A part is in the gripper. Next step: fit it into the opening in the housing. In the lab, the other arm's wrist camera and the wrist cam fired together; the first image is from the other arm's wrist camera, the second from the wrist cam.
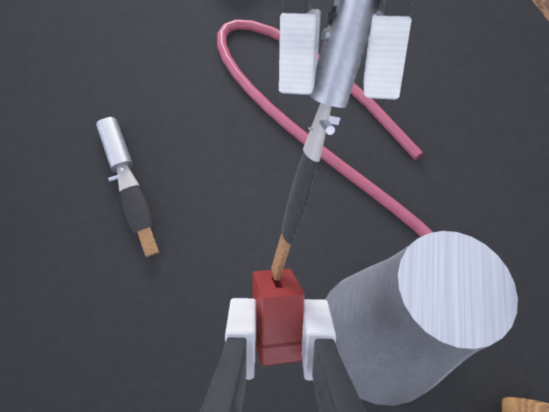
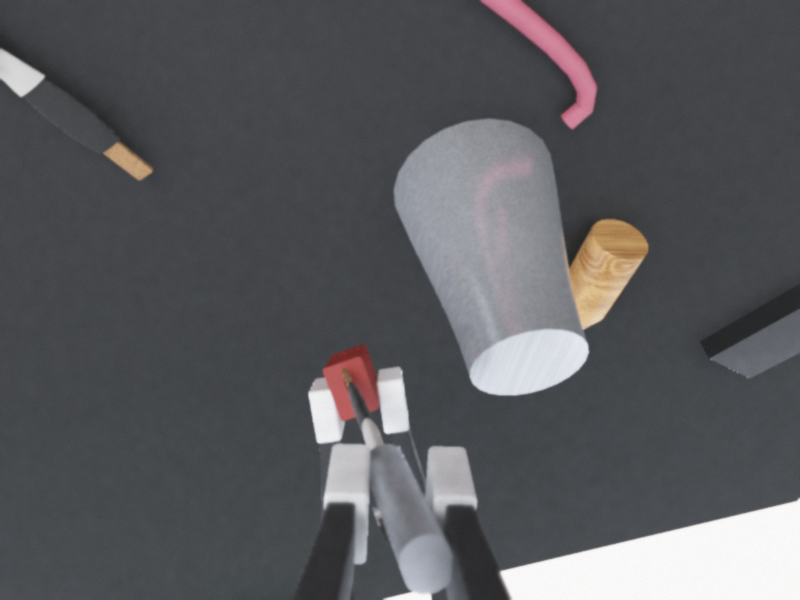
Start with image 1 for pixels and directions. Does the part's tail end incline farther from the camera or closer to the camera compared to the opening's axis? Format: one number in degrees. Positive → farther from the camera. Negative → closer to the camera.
-10
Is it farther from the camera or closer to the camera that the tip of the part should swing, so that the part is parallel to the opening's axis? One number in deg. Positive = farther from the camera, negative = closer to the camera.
-10
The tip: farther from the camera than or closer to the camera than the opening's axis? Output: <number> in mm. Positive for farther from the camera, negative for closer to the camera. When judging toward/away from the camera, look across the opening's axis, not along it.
+4.0
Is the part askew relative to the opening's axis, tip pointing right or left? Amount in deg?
left, 13 deg
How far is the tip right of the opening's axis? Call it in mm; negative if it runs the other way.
-0.6
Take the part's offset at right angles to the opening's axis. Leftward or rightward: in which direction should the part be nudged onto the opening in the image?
Rightward
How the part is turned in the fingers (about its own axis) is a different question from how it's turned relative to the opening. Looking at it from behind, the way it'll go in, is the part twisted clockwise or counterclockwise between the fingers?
counterclockwise
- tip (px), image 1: [275, 273]
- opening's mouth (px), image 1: [277, 282]
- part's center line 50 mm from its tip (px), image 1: [320, 124]
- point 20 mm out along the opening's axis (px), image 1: [278, 221]
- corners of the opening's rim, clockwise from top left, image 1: [271, 277], [278, 276], [283, 287], [276, 288]
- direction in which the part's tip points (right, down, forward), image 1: [-0.24, 0.87, 0.44]
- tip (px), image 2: [347, 377]
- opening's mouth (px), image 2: [350, 389]
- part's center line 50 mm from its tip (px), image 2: [379, 454]
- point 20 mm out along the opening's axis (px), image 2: [344, 406]
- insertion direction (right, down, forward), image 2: [0.00, -0.10, 0.99]
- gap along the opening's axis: 0.9 mm
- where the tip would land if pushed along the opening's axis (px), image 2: [347, 377]
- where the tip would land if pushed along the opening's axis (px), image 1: [275, 276]
